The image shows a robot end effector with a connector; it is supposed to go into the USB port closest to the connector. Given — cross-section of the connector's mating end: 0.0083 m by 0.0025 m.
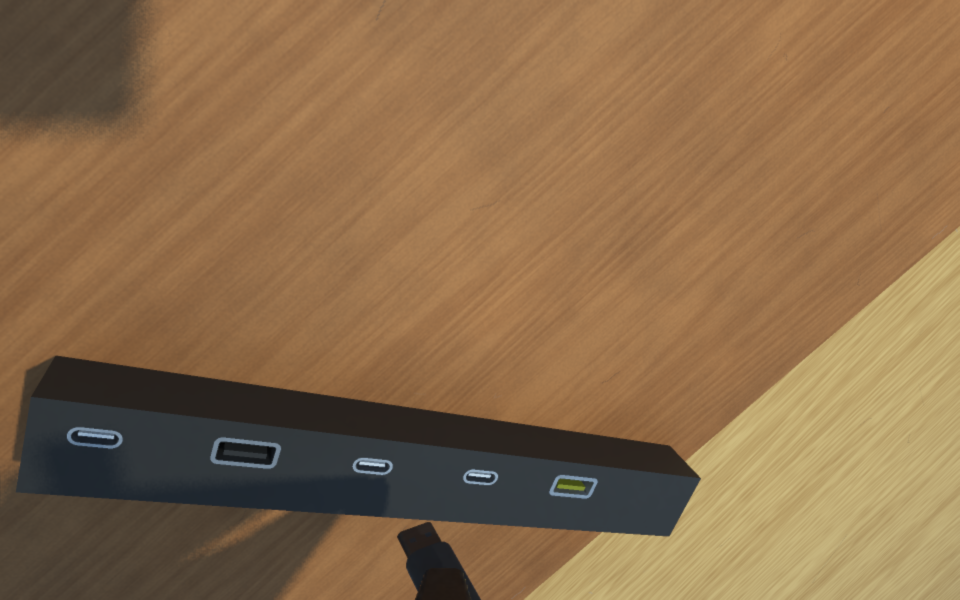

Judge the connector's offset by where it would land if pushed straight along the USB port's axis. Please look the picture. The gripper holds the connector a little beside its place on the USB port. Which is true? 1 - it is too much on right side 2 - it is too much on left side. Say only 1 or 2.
1
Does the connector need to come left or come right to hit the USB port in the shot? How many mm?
Left, 5.2 mm
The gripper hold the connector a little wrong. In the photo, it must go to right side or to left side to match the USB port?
Left side
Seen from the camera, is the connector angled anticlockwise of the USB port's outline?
Yes
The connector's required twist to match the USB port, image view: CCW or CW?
CW
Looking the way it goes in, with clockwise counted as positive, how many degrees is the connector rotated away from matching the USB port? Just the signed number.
-18.0
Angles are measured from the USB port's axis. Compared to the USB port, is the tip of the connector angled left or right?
Left.
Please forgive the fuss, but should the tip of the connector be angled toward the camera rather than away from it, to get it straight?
No
